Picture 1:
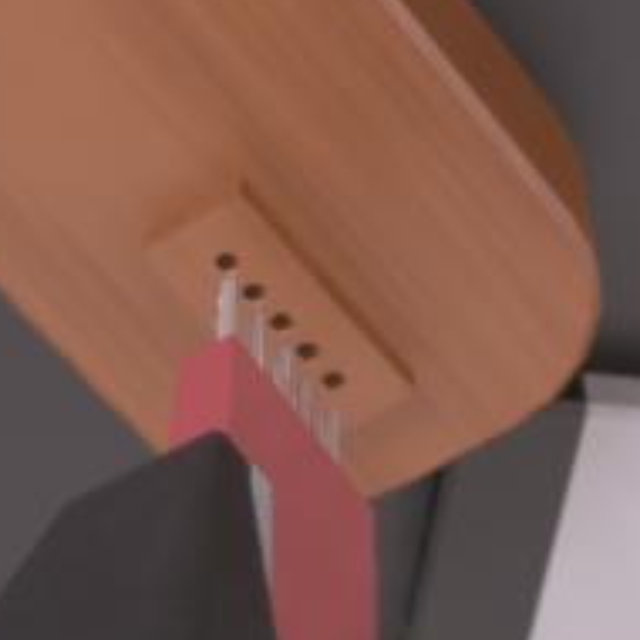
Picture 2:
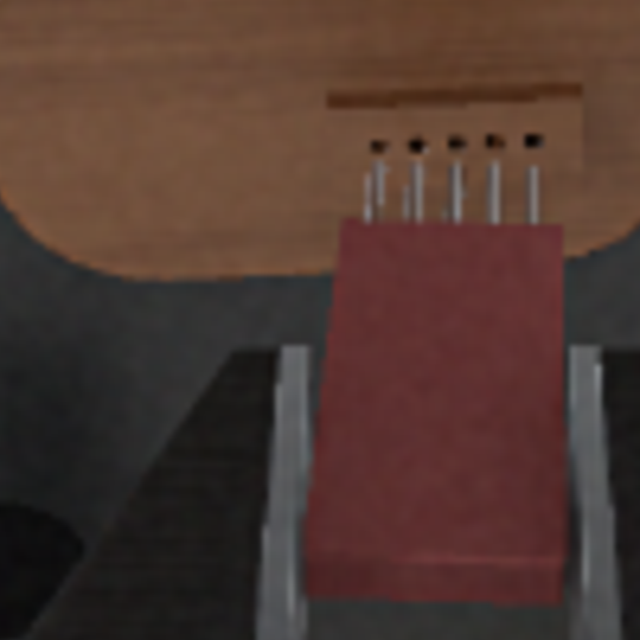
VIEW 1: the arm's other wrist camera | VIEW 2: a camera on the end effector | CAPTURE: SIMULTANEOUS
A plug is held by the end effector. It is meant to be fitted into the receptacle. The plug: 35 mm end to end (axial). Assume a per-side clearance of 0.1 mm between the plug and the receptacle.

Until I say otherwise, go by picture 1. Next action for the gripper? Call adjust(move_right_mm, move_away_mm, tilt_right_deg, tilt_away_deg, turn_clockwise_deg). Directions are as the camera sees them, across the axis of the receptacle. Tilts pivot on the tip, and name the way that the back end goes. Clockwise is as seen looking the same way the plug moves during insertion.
adjust(0.0, 0.0, 1, 2, -3)
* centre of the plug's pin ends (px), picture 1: (280, 352)
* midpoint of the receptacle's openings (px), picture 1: (280, 324)
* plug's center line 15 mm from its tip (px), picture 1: (273, 528)
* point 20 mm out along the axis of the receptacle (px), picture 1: (281, 569)
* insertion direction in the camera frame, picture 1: [0.00, -0.58, 0.81]
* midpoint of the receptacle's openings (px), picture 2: (456, 145)
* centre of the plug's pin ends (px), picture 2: (456, 169)
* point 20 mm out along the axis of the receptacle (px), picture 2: (458, 350)
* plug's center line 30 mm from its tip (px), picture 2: (437, 508)
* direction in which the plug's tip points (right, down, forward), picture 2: [0.04, -0.58, 0.81]
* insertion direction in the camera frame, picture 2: [0.00, -0.58, 0.81]
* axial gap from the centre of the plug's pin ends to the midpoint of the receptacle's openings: 2.6 mm
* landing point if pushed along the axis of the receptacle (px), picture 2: (455, 145)
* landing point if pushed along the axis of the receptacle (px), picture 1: (280, 324)
